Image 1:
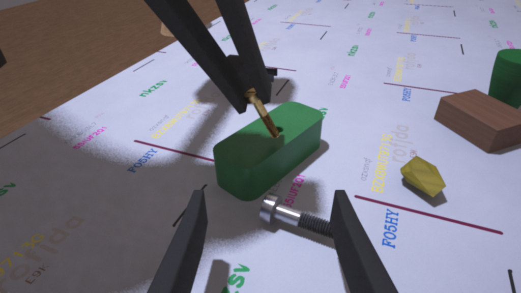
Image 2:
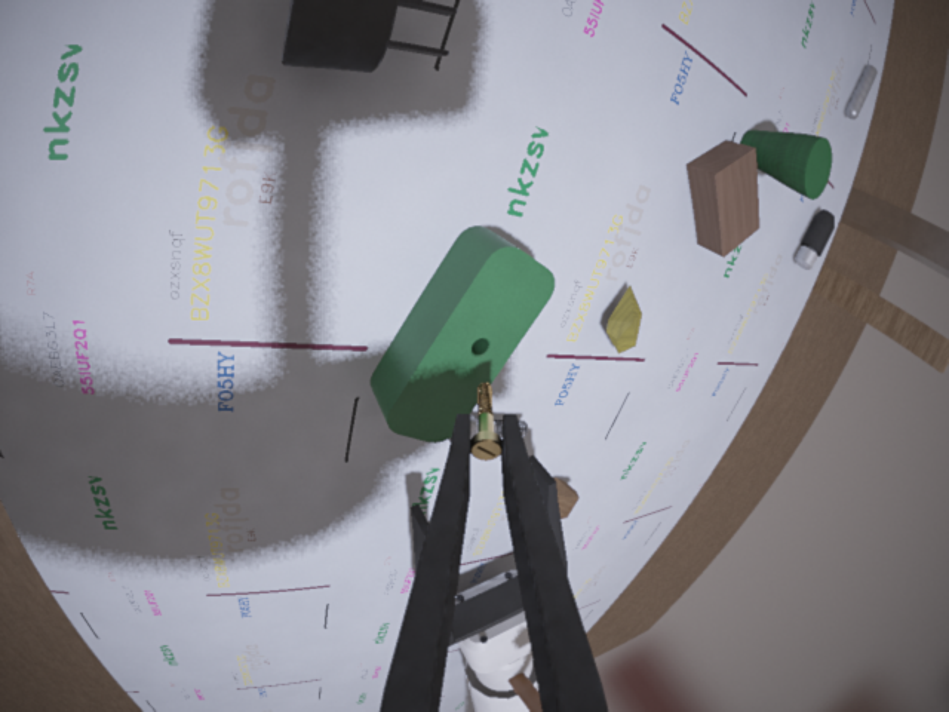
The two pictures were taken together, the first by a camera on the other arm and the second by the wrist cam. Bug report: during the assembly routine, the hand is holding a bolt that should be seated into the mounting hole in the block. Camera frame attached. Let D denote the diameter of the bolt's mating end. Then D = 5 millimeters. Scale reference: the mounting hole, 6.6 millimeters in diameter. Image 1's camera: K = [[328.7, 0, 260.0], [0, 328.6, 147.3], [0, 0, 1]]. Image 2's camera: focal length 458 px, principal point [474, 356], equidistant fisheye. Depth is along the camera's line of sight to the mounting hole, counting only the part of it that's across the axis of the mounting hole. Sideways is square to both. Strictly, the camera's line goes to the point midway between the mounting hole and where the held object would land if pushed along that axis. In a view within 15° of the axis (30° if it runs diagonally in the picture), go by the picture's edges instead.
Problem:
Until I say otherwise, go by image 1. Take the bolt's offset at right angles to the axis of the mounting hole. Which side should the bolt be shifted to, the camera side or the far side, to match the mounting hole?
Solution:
The far side, 13.6 mm.

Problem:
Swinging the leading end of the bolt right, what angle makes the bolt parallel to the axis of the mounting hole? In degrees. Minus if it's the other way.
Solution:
-25
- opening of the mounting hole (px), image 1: [277, 129]
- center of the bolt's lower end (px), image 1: [275, 135]
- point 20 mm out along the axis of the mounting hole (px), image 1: [277, 98]
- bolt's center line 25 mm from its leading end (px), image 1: [255, 99]
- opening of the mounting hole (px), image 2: [480, 347]
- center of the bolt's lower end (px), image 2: [484, 388]
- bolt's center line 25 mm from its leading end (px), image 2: [486, 440]
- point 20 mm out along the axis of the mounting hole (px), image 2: [509, 380]
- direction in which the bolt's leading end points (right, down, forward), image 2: [0.00, -0.58, 0.82]
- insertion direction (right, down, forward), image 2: [-0.42, -0.51, 0.75]
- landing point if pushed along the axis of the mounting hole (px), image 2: [479, 380]
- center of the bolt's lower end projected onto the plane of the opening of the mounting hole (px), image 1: [275, 142]
